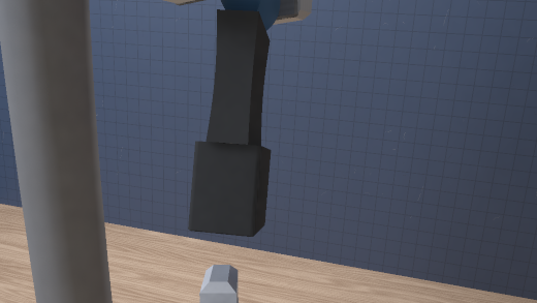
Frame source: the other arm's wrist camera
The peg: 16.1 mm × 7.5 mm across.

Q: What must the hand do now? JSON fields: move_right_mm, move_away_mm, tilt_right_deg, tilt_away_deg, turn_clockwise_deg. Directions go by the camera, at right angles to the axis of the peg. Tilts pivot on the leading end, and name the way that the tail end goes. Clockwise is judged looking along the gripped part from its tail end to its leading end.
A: {"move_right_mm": -2.1, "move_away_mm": -4.7, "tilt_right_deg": -5, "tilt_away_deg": -5, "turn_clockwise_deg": -7}

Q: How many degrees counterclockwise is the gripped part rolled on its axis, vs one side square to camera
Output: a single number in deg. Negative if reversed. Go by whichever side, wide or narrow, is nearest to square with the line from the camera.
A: -9

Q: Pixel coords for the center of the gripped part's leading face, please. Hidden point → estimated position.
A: (229, 228)

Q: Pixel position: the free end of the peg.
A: (220, 272)

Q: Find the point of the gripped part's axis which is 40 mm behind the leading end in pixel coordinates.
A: (244, 50)

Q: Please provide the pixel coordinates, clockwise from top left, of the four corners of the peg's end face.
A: (213, 264), (230, 264), (227, 281), (209, 281)

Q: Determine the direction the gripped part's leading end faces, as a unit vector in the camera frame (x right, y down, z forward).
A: [-0.08, 1.00, -0.01]

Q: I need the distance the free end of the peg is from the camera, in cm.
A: 11.8 cm

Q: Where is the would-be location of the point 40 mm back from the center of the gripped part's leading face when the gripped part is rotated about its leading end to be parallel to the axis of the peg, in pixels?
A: (228, 47)

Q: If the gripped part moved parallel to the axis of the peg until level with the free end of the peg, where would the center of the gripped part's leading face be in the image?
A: (229, 266)

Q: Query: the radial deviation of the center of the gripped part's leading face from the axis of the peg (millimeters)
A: 5 mm
